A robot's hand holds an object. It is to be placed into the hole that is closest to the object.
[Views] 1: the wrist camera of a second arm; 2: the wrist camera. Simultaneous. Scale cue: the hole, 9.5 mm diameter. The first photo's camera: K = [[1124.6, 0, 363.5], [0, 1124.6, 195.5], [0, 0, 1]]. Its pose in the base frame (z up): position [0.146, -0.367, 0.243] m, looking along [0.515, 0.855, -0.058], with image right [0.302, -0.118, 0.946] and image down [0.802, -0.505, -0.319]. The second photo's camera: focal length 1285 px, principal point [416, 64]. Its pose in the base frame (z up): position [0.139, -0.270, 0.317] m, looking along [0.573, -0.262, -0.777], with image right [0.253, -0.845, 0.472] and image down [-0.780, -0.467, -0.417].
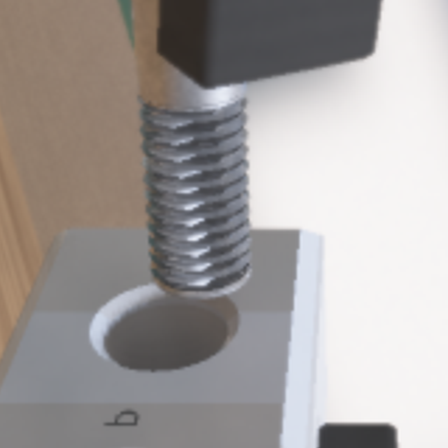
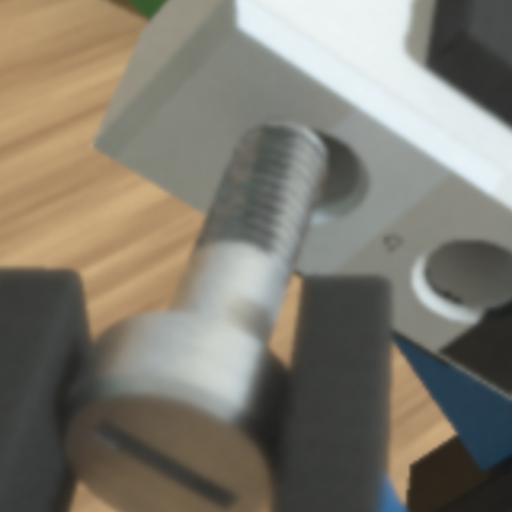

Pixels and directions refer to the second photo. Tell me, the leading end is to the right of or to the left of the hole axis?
Left
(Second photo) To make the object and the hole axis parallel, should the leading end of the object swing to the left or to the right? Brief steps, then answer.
Leading end at [283, 154]
30 mm back along its center line: [177, 434]
If it were straight, that would be at [203, 455]
The difference has a component of 29.5 px to the left
At about 15.14 px/mm, that's 29.5 / 15.14 = 1.9 mm
Its rear end leans asin(1.9 / 30) = 4° that way, so its leading end points to the right
Answer: Left
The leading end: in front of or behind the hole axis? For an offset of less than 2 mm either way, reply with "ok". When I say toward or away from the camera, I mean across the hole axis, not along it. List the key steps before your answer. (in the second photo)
The second photo: leading end at [283, 154], hole at [305, 176]
The first photo: leading end at [201, 275], hole at [165, 324]
Let g be the gap along the axis, d the offset away from the second photo's camera, and s the offset to the right in the second photo
s ≈ -2.3 mm
In the second photo it looks -1.4 mm out along the axis: 0.7 g + 0.71 d + 0.01 s = -1.4
In the first photo it looks 3.2 mm across the axis (right is positive): -0.98 d + 0.22 s = 3.2
Solving: g = 1.9 mm, d = -3.8 mm
Answer: In front
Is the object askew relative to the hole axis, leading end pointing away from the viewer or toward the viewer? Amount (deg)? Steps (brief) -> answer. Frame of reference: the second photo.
If it were straight, the object would be seen about 44° from end-on
It's seen about 41° from end-on
Its rear end leans 44 - 41 = 3° toward the viewer, so its leading end points away from the viewer
Answer: 3° away
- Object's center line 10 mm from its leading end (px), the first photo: [195, 158]
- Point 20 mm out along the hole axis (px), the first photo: [138, 86]
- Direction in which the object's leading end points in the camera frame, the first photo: [-0.02, 0.90, 0.44]
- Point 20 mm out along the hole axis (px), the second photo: [262, 356]
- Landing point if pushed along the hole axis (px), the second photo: [287, 139]
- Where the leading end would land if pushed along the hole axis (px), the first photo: [203, 295]
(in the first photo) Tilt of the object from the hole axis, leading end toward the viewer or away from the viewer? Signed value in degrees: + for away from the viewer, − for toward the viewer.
-4
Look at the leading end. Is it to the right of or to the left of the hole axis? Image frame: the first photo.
Right
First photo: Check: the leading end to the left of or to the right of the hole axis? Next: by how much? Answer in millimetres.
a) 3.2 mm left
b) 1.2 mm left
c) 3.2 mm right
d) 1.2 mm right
c
